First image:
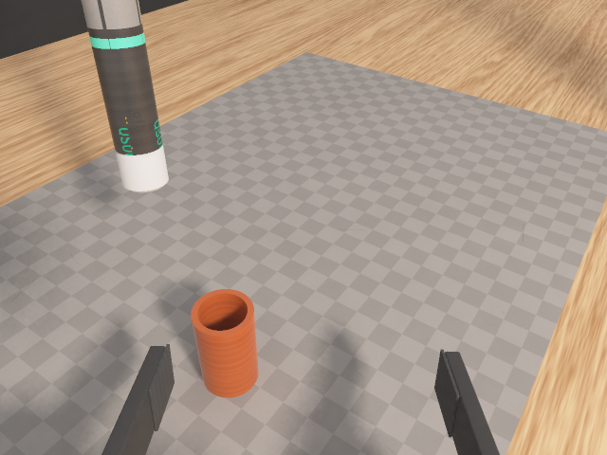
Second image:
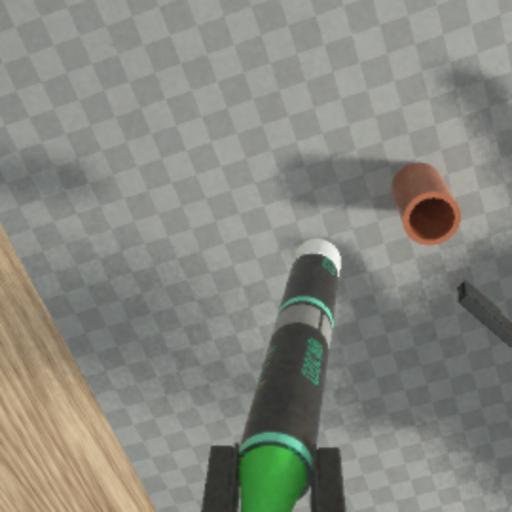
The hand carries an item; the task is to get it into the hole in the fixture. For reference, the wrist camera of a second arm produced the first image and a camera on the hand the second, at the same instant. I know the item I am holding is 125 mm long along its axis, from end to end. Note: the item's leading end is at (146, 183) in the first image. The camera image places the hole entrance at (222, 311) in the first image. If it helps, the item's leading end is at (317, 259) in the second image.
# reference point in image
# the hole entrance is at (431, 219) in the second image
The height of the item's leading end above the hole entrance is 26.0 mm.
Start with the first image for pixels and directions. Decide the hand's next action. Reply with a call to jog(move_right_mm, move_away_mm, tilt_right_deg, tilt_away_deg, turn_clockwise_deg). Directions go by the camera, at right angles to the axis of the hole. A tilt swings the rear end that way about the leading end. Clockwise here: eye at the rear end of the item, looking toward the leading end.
jog(15.5, -34.6, -1, -7, 0)
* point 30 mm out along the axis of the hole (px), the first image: (212, 233)
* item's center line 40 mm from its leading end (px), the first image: (120, 49)
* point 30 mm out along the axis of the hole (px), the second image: (449, 257)
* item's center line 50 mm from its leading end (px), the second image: (301, 337)
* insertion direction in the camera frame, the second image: [0.01, -0.45, 0.89]
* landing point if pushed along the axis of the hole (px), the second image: (315, 226)
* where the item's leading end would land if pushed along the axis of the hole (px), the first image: (160, 247)
